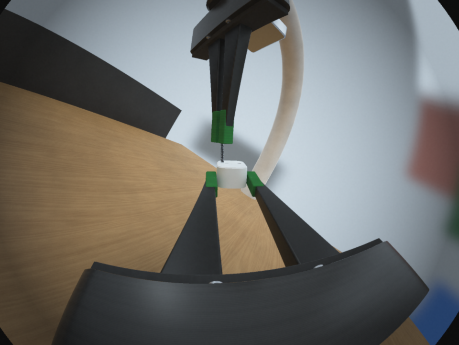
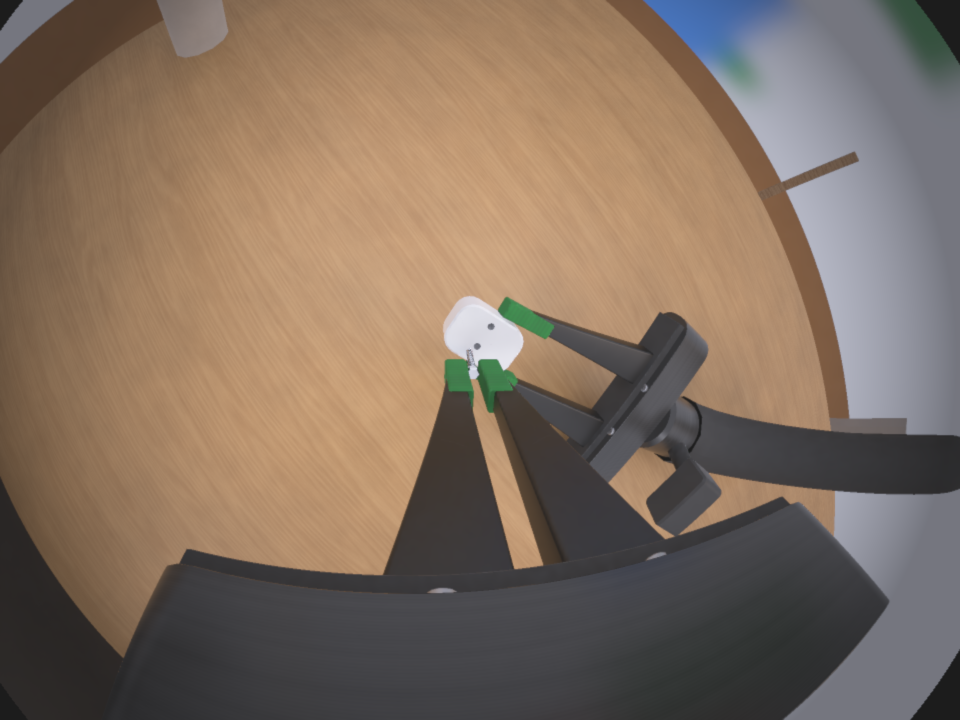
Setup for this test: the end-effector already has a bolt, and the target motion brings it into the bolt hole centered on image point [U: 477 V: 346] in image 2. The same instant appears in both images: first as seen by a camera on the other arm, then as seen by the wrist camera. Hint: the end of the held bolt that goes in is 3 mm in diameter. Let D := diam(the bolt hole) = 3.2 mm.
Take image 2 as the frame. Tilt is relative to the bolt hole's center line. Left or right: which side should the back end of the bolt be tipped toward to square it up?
Right

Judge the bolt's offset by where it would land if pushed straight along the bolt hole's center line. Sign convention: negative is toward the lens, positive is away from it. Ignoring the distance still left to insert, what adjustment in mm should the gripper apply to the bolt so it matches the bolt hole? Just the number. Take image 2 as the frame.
-1.0

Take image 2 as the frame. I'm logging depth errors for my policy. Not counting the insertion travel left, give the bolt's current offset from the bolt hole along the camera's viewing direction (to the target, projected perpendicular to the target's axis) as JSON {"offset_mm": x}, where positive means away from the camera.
{"offset_mm": 1.0}

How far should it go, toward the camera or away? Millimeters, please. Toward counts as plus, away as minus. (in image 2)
+1.0 mm

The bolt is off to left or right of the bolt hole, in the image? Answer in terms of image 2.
Left
